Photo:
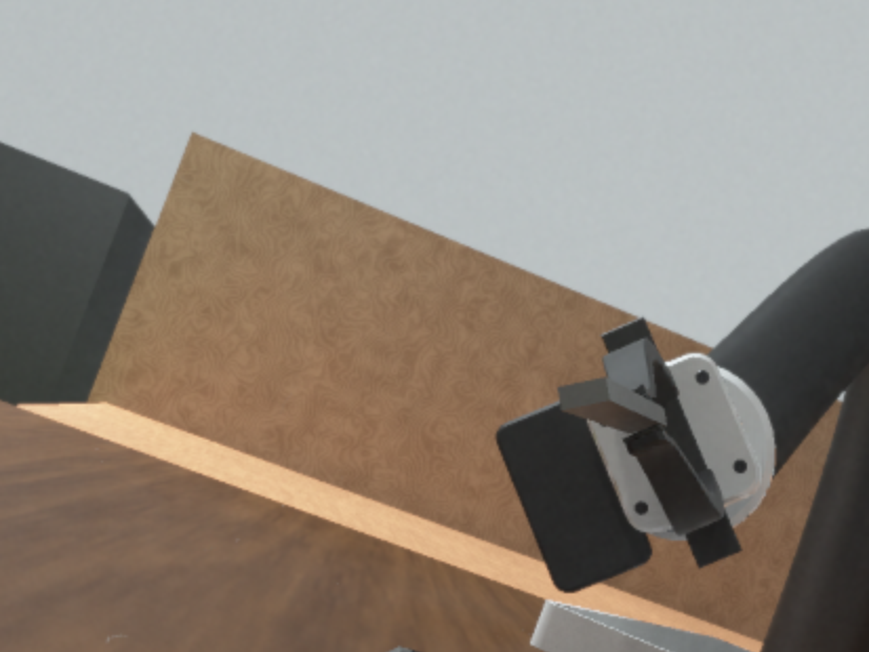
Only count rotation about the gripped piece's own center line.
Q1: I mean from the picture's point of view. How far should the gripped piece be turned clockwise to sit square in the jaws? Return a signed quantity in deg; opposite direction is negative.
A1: -12
